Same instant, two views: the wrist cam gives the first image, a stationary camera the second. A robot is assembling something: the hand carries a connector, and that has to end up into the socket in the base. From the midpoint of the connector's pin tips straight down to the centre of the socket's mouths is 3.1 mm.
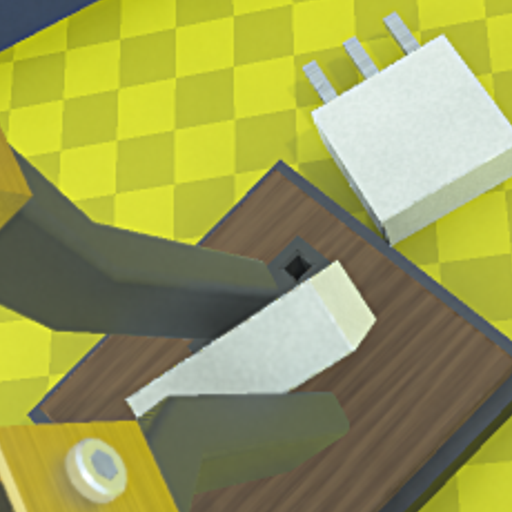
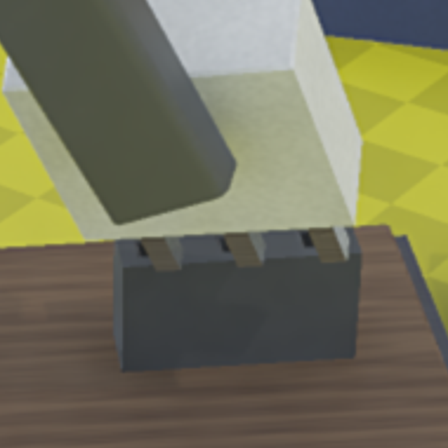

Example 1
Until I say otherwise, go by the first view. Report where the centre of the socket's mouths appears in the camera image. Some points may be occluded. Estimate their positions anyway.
(258, 304)
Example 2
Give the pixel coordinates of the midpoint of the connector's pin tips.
(291, 329)
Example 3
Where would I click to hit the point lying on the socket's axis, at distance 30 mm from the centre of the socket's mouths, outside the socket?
(194, 206)
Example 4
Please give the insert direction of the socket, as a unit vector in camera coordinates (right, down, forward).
[0.29, 0.34, 0.89]
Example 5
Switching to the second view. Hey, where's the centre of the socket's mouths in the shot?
(236, 240)
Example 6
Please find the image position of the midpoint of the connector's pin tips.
(251, 255)
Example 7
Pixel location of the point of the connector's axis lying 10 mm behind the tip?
(226, 199)
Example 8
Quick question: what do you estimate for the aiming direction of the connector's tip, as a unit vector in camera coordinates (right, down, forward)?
[0.33, 0.46, 0.83]
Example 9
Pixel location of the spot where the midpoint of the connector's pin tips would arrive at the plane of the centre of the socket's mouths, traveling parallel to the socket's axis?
(250, 283)
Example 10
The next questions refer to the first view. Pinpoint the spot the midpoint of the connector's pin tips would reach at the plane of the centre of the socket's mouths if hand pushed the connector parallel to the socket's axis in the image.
(296, 337)
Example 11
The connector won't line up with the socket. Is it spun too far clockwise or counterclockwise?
It's spun 17° too far clockwise.
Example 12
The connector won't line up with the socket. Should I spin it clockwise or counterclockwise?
Spin it 17° counterclockwise.
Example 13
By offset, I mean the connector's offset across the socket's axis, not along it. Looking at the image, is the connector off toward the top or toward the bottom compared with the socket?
It's off toward the bottom of the image.
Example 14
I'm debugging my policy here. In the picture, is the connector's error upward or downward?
Downward
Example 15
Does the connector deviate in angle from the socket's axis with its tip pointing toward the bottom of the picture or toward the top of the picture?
Up
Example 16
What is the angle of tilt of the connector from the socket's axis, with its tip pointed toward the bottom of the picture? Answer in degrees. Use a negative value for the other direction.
-31
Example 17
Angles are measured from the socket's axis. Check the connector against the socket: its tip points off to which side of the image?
Left
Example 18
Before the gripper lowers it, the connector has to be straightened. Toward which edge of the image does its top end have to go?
Left
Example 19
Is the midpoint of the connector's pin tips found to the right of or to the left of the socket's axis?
Right
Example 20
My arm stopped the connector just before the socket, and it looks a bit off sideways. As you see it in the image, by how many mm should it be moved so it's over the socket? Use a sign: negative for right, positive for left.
+5.5 mm
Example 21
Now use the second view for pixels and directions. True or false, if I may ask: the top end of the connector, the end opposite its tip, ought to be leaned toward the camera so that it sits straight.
False
